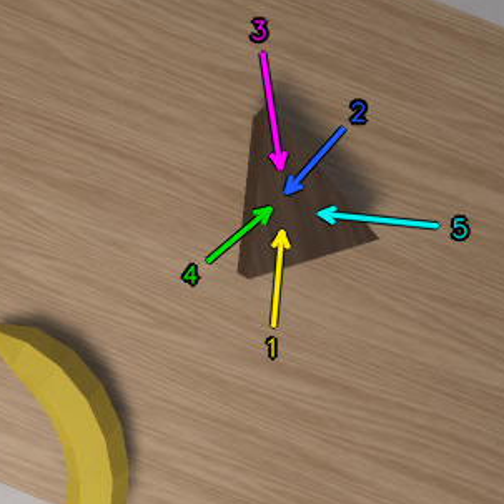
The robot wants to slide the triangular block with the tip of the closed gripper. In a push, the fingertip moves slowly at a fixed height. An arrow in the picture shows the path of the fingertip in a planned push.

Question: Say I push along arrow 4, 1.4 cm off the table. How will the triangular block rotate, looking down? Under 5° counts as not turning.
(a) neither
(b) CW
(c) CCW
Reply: a
